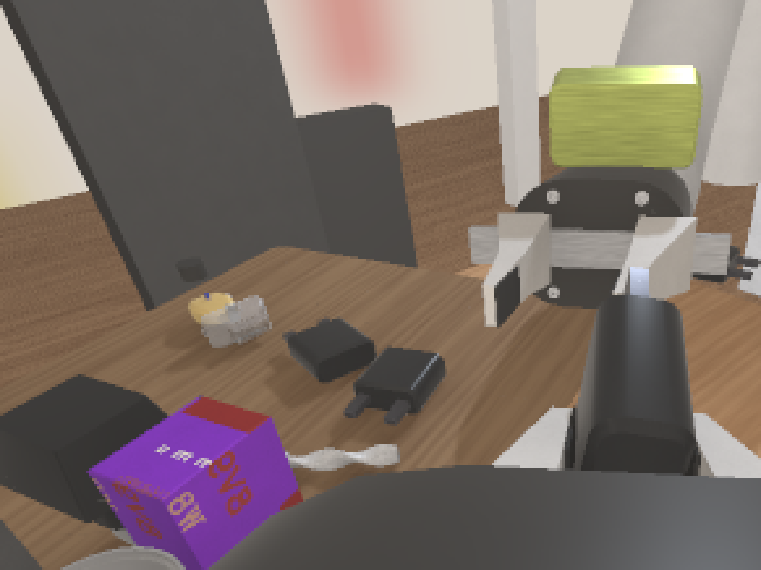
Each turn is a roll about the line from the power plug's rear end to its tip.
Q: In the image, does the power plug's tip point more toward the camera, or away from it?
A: Away
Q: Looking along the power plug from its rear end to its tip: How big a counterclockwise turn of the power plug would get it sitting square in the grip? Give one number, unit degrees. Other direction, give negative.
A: 8
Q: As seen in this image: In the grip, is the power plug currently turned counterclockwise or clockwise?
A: Clockwise
